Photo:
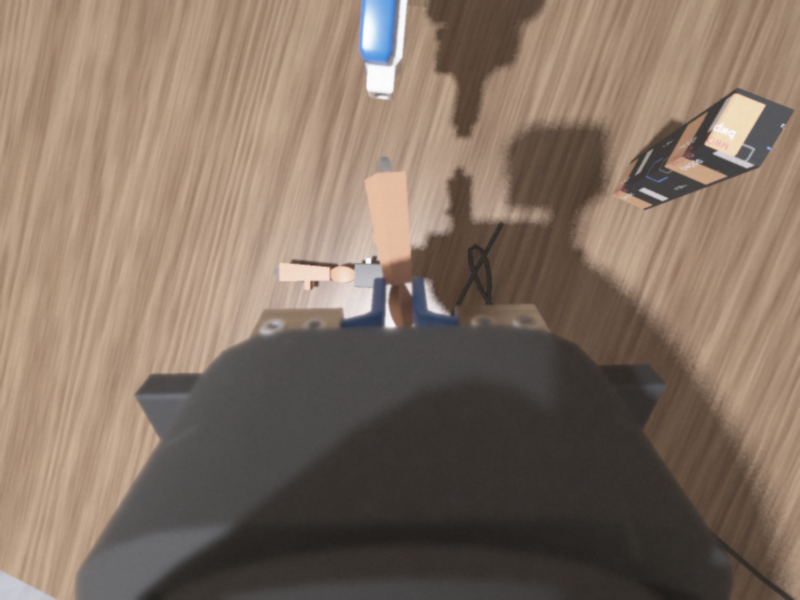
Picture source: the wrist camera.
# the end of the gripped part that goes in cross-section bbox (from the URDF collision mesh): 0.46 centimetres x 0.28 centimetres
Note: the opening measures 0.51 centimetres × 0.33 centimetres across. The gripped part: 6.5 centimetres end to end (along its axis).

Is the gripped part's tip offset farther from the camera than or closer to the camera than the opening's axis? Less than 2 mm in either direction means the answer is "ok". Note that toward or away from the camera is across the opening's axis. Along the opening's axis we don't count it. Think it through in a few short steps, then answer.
Tip at [382, 158], opening at [380, 95]
Gap along the axis ≈ 14.3 mm
Pushed straight in, it lands at [386, 99]
Its miss has a component of 2.9 px farther from the camera
Scale that way ≈ 0.93 px/mm
Offset = 2.9 / 0.93 = 3.1 mm
Answer: farther
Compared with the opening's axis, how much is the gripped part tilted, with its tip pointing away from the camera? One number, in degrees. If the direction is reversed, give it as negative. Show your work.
If it were straight, the gripped part would be seen about 86° from end-on
It's seen about 79° from end-on
Its tail end leans 86 - 79 = 7° closer to the camera, so its tip points farther from the camera
Answer: 7
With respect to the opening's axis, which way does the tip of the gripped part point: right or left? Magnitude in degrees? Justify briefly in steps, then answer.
Tip at [382, 158]
30 mm back along its center line: [396, 268]
If it were straight, that would be at [373, 266]
The difference has a component of 22.4 px right
At about 3.46 px/mm, that's 22.4 / 3.46 = 6.5 mm
Its tail end leans asin(6.5 / 30) = 13° that way, so its tip points left
Answer: left, 13°
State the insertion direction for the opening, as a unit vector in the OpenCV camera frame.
[0.10, -0.95, -0.29]
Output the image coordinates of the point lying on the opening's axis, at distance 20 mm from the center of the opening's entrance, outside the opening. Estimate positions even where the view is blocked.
[374, 179]
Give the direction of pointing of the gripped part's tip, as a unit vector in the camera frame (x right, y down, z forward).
[-0.13, -0.98, -0.18]
